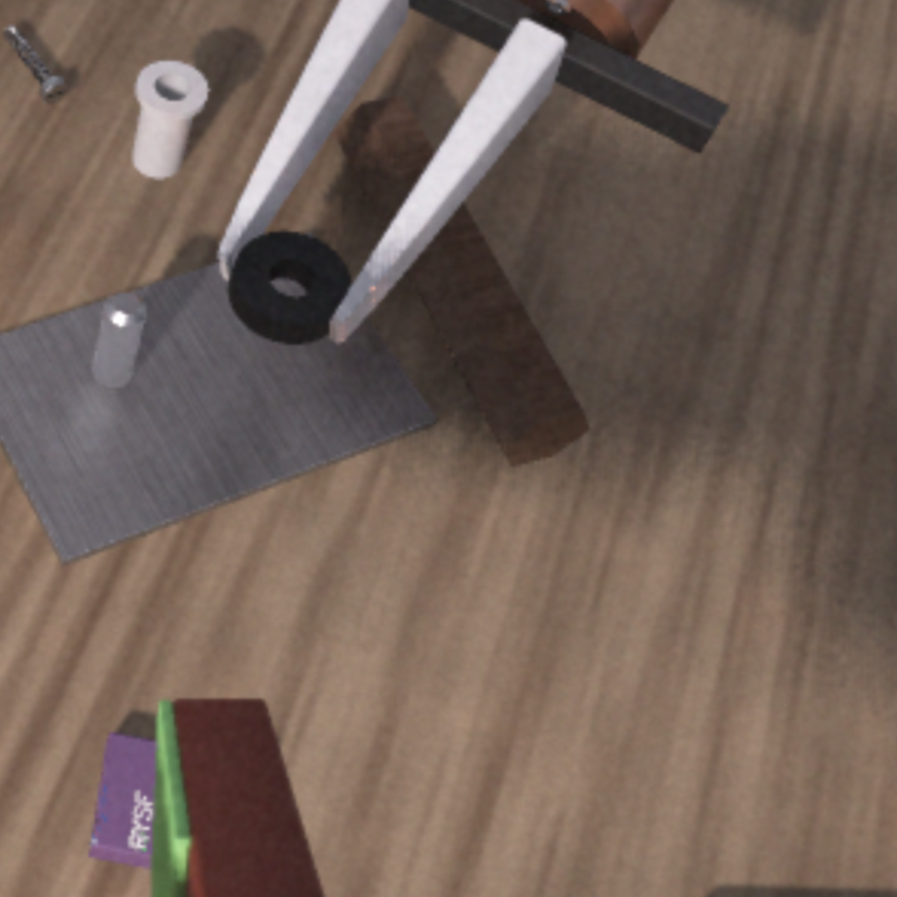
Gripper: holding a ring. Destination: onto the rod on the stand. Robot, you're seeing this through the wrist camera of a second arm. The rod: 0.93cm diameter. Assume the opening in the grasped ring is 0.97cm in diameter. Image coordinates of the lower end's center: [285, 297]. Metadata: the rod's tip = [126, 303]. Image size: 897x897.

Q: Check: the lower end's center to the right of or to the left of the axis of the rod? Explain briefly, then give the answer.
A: Lower end at [285, 297], rod at [126, 303]
Gap along the axis ≈ 12.7 mm
Pushed straight on, it lands at [272, 332]
Its miss has a component of 148.7 px right
Scale that way ≈ 4.68 px/mm
Offset = 148.7 / 4.68 = 31.8 mm
Answer: right
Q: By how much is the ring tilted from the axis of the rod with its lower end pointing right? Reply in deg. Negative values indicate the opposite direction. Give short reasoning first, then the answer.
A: Lower end at [285, 297]
10 mm back along its center line: [296, 267]
If it were straight, that would be at [295, 267]
The difference has a component of 0.6 px right
At about 4.99 px/mm, that's 0.6 / 4.99 = 0.1 mm
Its top leans asin(0.1 / 10) = 1° that way, so its lower end points left
Answer: -1
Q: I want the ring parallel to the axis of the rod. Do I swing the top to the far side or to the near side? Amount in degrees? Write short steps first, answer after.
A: Lower end at [285, 297]
10 mm back along its center line: [296, 267]
If it were straight, that would be at [295, 267]
The difference has a component of 0.3 px to the far side
At about 3.83 px/mm, that's 0.3 / 3.83 = 0.1 mm
Its top leans asin(0.1 / 10) = 1° that way, so its lower end points to the near side
Answer: near side, 1 degree
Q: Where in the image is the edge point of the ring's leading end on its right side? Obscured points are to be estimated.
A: [342, 313]
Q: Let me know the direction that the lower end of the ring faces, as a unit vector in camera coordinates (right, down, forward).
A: [-0.09, 0.53, 0.84]
